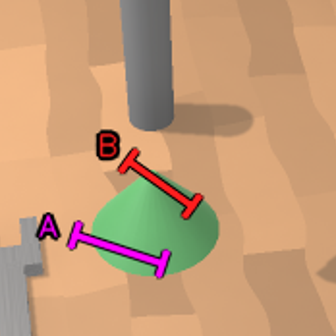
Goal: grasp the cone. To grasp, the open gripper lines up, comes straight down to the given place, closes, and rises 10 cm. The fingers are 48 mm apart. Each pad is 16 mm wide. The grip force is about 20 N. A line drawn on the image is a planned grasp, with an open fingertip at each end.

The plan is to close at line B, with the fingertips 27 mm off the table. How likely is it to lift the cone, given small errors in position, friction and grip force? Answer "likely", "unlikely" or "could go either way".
unlikely
